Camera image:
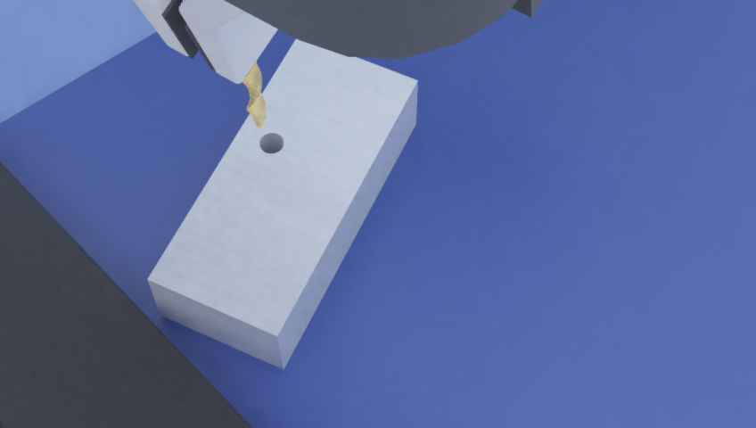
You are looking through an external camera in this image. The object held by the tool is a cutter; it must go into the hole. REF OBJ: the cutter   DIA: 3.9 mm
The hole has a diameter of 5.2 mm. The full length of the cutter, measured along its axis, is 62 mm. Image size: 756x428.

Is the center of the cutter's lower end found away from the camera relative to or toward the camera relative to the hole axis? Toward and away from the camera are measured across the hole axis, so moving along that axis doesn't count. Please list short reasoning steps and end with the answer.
Leading end at (258, 120), hole at (271, 143)
Gap along the axis ≈ 12.0 mm
Pushed straight in, it lands at (263, 151)
Its miss has a component of 7.3 px toward the camera
Scale that way ≈ 4.04 px/mm
Offset = 7.3 / 4.04 = 1.8 mm
Answer: Toward

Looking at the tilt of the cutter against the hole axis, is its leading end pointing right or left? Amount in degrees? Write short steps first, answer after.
Leading end at (258, 120)
10 mm back along its center line: (253, 91)
If it were straight, that would be at (253, 91)
The difference has a component of 0.0 px right
At about 5.19 px/mm, that's 0.0 / 5.19 = 0.0 mm
Its back end leans asin(0.0 / 10) = 0° that way
Answer: 0°

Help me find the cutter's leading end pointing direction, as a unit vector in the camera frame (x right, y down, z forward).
[0.00, 0.49, 0.87]

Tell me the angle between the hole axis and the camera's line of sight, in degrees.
33°

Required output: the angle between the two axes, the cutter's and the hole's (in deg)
0°
